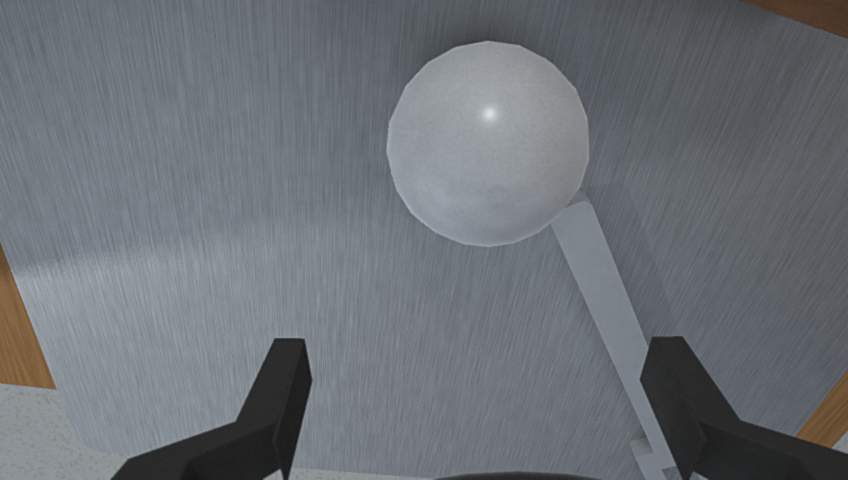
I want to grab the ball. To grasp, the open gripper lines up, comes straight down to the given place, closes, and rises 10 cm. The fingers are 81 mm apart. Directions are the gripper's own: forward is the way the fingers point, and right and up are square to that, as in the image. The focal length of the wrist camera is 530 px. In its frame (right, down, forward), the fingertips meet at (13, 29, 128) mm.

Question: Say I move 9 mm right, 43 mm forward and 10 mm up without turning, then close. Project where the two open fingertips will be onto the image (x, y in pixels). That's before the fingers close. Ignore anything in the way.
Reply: (362, 229) and (633, 226)

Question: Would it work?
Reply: No.
